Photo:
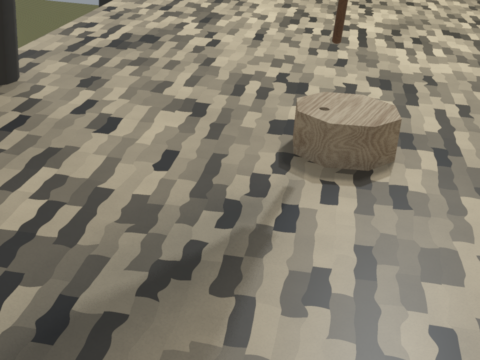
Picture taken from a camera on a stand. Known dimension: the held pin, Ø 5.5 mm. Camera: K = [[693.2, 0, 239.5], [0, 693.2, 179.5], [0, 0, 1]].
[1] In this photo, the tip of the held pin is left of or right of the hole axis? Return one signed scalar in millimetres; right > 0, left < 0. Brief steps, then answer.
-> Lower end at x=336, y=42, hole at x=324, y=108
Gap along the axis ≈ 40.9 mm
Pushed straight in, it lands at x=328, y=108
Its miss has a component of 3.7 px right
Scale that way ≈ 1.64 px/mm
Offset = 3.7 / 1.64 = 2.3 mm
So: 2.3
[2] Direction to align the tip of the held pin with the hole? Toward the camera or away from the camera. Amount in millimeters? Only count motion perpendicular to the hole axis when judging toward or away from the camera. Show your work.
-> Lower end at x=336, y=42, hole at x=324, y=108
Gap along the axis ≈ 40.9 mm
Pushed straight in, it lands at x=328, y=108
Its miss has a component of 1.1 px away from the camera
Scale that way ≈ 0.5 px/mm
Offset = 1.1 / 0.5 = 2.2 mm
So: 2.2 mm toward
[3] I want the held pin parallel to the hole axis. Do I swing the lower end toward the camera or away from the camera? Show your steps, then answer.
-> If it were straight, the held pin would be seen about 78° from end-on
It's seen about 66° from end-on
Its upper end leans 78 - 66 = 12° toward the camera, so its lower end points away from the camera
So: toward
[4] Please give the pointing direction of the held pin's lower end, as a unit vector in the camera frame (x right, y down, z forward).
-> [-0.07, 0.80, 0.59]
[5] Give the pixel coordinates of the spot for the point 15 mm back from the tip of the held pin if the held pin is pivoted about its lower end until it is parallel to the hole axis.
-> x=339, y=17
